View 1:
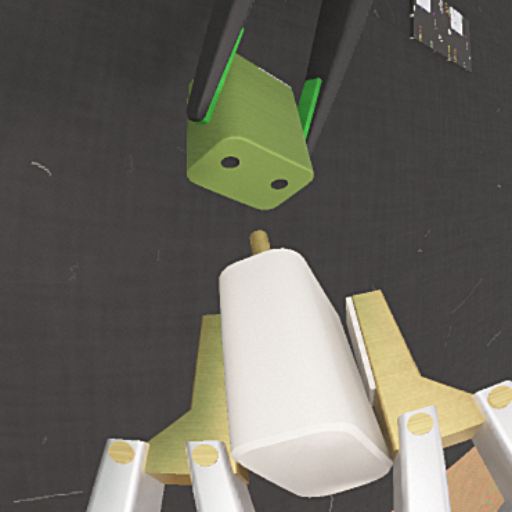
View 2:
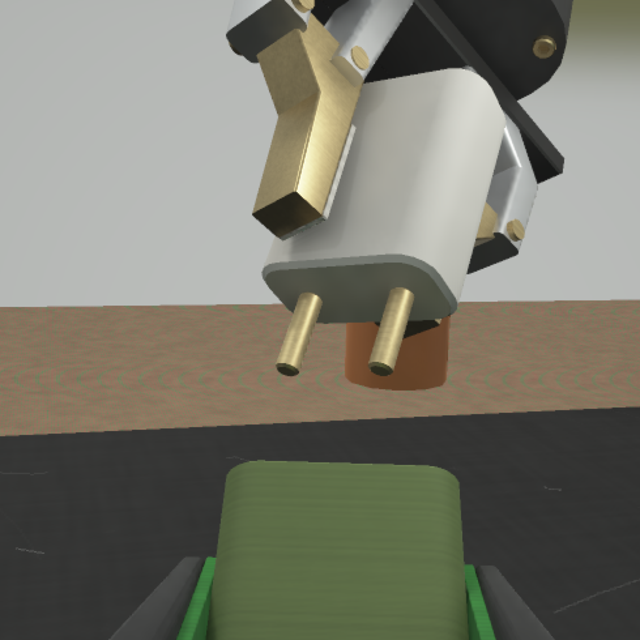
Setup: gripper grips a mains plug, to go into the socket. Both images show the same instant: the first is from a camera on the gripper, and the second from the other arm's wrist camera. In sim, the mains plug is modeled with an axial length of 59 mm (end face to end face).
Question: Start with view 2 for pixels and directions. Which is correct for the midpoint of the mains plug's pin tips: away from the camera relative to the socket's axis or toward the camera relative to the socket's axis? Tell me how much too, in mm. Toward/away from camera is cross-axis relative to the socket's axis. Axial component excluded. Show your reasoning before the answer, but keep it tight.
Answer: View 2: leading end at (331, 371), socket at (344, 501)
View 1: leading end at (273, 260), socket at (255, 174)
Let g be the gap along the axis, d the offset away from view 2's camera, and s the offset to the right in view 2
s ≈ -2.9 mm
In view 2 it looks 22.1 mm out along the axis: 0.81 g - 0.58 d - 0.01 s = 22.1
In view 1 it looks 23.6 mm out along the axis: 0.79 g + 0.44 d - 0.43 s = 23.6
Solving: g = 27.8 mm, d = 0.8 mm
Answer: Away, 0.8 mm
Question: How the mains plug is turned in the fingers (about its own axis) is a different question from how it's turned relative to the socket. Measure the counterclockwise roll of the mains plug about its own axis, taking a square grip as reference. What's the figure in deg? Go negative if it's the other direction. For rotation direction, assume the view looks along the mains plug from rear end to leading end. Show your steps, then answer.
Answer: Across its leading end, its midline runs from (276, 371) to (390, 371)
Square in the fingers, that would run from (288, 380) to (379, 361)
So it's rolled about 16° counterclockwise
Answer: 16
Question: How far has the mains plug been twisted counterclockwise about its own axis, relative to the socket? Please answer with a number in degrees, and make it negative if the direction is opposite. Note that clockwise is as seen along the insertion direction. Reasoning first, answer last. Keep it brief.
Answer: Across its leading end, its midline runs from (276, 371) to (390, 371)
Matched to the socket, that would run from (267, 355) to (397, 387)
So it's rolled about 27° clockwise
Answer: -27
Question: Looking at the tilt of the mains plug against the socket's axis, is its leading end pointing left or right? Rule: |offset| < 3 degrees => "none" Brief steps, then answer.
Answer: Leading end at (331, 371)
50 mm back along its center line: (403, 147)
If it were straight, that would be at (339, 192)
The difference has a component of 59.9 px right
At about 5.04 px/mm, that's 59.9 / 5.04 = 11.9 mm
Its rear end leans asin(11.9 / 50) = 14° that way, so its leading end points left
Answer: Left
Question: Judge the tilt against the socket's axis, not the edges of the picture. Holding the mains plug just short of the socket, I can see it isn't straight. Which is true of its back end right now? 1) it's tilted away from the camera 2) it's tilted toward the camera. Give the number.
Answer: 2
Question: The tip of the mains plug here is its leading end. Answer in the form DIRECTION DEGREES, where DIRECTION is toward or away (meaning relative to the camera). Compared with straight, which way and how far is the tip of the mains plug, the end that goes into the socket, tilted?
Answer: away 16
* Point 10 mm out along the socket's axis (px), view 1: (259, 201)
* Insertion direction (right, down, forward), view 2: [-0.01, 0.74, -0.67]
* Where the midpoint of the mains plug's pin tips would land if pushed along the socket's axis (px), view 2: (325, 504)
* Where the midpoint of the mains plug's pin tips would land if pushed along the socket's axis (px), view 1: (261, 178)
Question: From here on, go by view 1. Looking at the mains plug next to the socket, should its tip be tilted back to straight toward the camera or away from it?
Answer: Its tip should be tilted back toward the camera.
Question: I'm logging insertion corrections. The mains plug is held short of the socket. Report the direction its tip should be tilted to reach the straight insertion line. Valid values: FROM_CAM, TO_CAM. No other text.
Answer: TO_CAM
